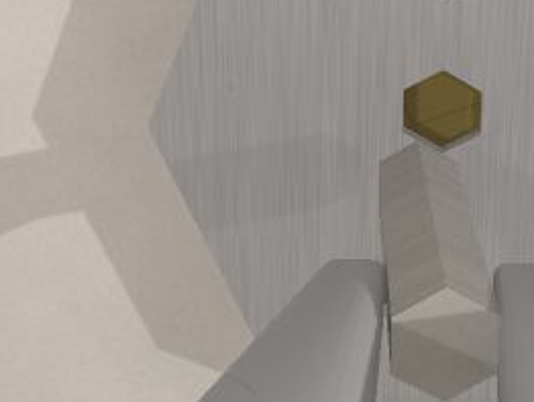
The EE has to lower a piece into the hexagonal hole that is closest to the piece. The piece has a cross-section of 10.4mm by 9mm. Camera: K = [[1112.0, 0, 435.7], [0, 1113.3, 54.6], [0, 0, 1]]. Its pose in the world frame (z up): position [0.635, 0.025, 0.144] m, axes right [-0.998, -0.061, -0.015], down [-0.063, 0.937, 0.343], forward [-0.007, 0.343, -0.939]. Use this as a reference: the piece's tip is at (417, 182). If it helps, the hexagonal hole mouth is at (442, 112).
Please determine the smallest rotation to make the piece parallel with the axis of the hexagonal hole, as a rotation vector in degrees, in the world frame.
[-7, 5, 0]
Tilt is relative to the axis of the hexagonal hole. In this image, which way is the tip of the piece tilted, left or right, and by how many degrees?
Left, 4.9 degrees
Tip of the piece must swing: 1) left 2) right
2
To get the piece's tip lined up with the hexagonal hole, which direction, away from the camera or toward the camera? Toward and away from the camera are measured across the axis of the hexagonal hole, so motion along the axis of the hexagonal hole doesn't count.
toward
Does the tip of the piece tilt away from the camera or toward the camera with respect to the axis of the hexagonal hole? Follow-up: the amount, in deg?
away, 6.8°
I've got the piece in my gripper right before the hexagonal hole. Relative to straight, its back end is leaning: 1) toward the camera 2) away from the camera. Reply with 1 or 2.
1
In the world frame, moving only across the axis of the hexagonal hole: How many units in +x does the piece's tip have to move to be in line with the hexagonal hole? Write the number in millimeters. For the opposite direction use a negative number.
-2.5
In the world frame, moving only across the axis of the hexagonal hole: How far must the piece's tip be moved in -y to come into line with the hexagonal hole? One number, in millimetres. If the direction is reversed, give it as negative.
4.8
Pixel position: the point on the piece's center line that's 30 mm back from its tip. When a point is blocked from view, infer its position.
(436, 296)
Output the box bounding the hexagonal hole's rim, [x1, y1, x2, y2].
[402, 72, 482, 151]
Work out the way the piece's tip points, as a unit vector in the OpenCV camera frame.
[-0.08, -0.23, 0.97]
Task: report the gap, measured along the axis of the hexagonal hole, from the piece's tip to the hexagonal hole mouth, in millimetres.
10.3 mm
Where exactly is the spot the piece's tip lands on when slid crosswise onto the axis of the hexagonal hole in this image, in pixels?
(441, 147)
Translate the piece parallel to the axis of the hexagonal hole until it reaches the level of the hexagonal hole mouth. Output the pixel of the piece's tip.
(419, 146)
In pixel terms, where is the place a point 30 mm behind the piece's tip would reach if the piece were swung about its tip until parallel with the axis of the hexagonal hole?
(407, 330)
